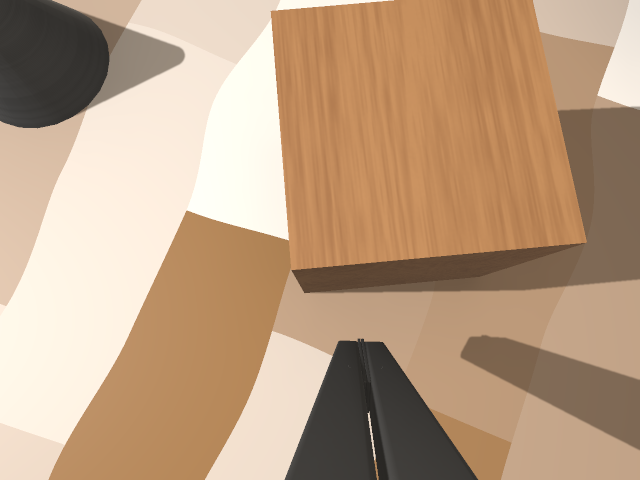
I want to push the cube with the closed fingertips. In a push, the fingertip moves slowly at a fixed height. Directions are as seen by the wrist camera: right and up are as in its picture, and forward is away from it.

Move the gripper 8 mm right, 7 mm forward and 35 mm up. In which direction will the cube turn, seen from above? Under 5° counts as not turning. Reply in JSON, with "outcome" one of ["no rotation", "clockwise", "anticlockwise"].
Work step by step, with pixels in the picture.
The push goes from (360, 351) to (386, 223).
In the picture, it goes mostly up.
The center of mass is at (395, 169). Projected to the push's height, it's at (398, 164).
The push's line passes through the center of mass.
Pushing up, through the center of mass, slides it with almost no turn.
Answer: {"outcome": "no rotation"}
